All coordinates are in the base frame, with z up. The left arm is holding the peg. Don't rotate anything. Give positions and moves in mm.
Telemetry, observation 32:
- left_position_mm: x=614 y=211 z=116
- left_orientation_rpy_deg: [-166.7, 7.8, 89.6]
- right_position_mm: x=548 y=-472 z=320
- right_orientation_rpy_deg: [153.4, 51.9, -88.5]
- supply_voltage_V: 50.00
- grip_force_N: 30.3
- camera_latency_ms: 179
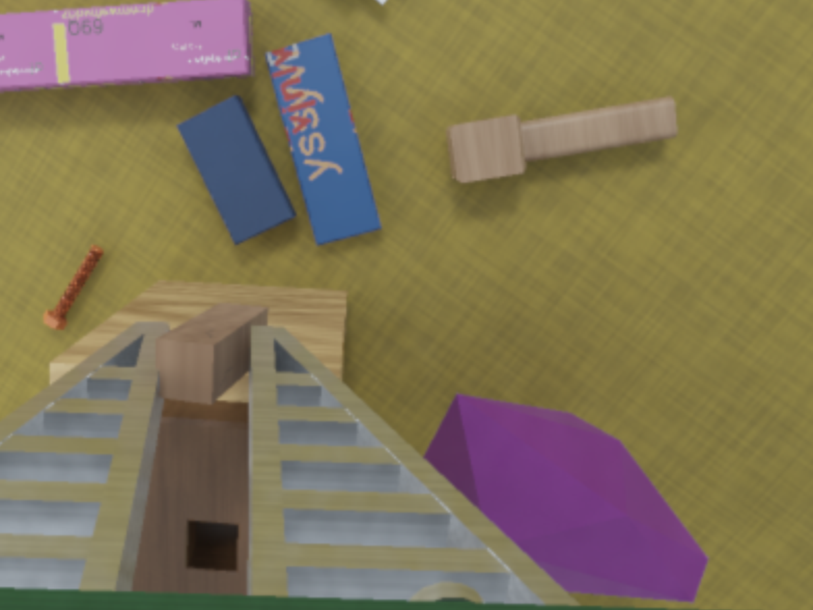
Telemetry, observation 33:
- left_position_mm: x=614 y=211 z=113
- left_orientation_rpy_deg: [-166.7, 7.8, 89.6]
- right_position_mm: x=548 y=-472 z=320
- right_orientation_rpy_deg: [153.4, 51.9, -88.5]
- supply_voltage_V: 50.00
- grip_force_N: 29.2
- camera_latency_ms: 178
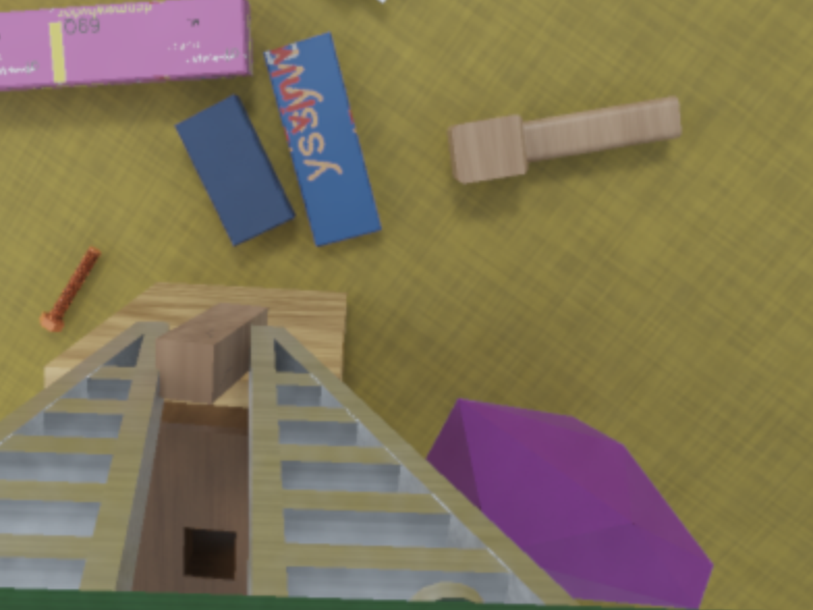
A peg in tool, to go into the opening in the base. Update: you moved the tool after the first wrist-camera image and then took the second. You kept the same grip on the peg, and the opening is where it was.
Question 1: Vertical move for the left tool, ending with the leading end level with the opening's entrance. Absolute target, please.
x=614 y=211 z=110
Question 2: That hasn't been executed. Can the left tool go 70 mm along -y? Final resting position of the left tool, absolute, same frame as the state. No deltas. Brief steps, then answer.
Now at x=614 y=211 z=113
Move by x=0 y=-70 z=0
x: 614 + 0 = 614
y: 211 - 70 = 141
z: 113 + 0 = 113
Answer: x=614 y=141 z=113
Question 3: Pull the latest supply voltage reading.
50.00 V
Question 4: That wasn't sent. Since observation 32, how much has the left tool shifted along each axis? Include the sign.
x=0 y=0 z=-3
